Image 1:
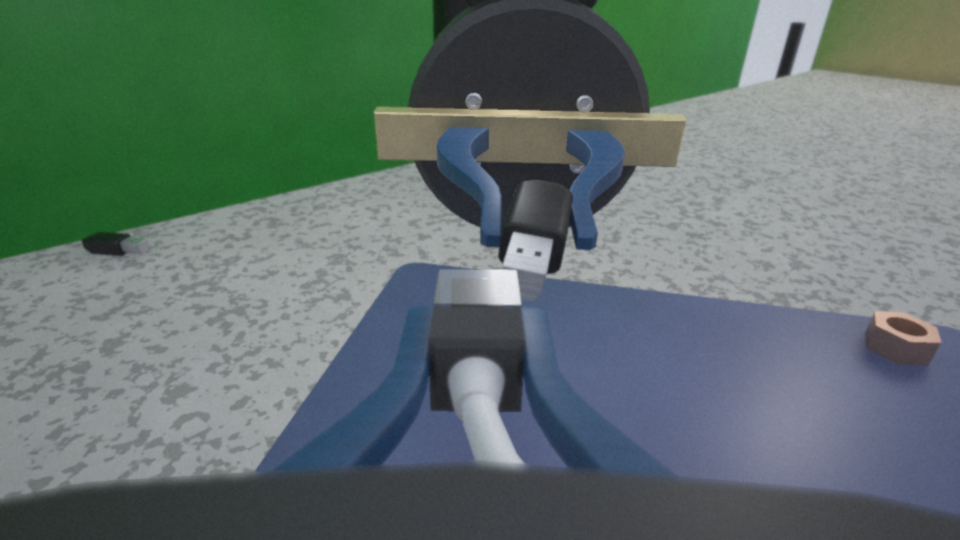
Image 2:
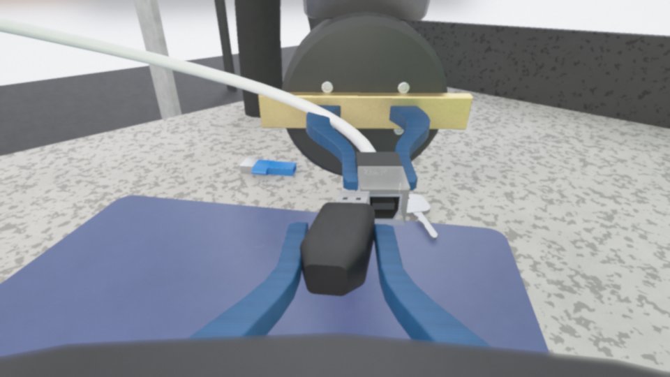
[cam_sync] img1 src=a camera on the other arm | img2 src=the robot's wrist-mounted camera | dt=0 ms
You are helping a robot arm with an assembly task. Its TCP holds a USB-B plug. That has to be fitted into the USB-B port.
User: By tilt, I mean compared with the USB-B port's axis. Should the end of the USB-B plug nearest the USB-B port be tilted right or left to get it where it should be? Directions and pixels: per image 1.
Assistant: right
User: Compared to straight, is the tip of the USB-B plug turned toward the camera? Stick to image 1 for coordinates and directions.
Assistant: No
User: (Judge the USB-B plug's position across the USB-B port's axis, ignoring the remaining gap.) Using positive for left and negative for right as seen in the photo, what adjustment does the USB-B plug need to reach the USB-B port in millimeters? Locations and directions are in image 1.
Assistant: +8 mm
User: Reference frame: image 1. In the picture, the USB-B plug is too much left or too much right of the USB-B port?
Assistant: Too much right
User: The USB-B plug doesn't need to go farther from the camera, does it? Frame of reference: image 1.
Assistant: Yes, it does.
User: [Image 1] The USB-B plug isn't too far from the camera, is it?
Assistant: No, it isn't.
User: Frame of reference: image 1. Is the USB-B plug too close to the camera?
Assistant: Yes.
